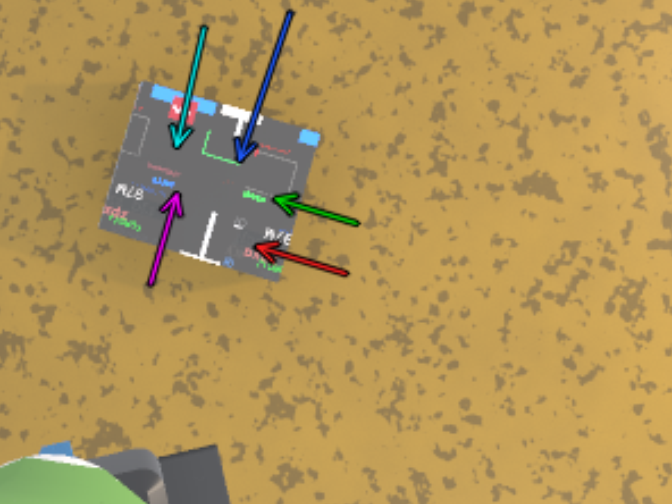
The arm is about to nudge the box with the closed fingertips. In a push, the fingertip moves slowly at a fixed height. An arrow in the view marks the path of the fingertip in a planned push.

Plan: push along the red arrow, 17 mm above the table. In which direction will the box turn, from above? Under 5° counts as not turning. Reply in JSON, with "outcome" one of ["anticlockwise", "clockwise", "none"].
{"outcome": "clockwise"}
